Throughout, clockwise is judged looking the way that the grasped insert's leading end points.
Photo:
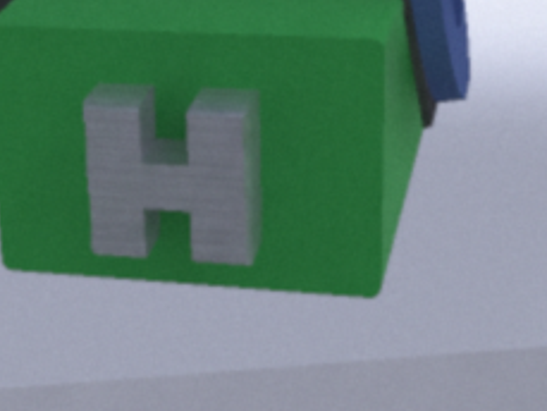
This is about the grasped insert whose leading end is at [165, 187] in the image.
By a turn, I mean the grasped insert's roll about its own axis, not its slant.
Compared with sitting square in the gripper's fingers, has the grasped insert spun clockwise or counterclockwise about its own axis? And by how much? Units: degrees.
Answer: 10° counterclockwise
